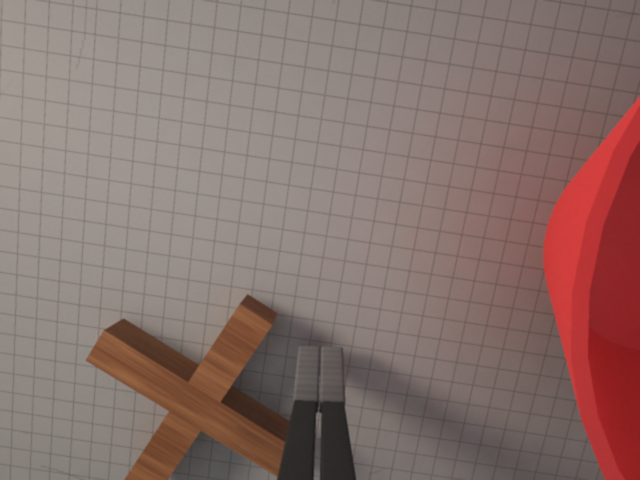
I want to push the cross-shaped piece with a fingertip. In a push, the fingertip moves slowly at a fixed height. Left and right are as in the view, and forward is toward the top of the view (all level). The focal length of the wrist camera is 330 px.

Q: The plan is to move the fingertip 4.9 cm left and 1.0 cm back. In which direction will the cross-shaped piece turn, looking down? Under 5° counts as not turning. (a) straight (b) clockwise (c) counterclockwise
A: c
